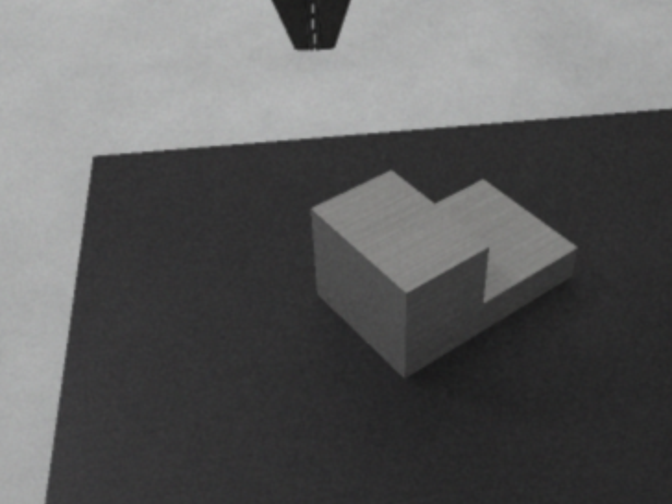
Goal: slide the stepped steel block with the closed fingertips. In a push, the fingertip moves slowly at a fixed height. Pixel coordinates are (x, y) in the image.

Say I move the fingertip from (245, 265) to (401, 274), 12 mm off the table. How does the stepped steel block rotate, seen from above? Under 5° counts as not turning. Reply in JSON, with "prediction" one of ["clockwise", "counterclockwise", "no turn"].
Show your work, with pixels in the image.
In the image, it goes mostly right.
The center of mass is at (426, 264). Projected to the push's height, it's at (426, 275).
The push's line passes through the center of mass.
Pushing right, through the center of mass, slides it with almost no turn.
Answer: {"prediction": "no turn"}
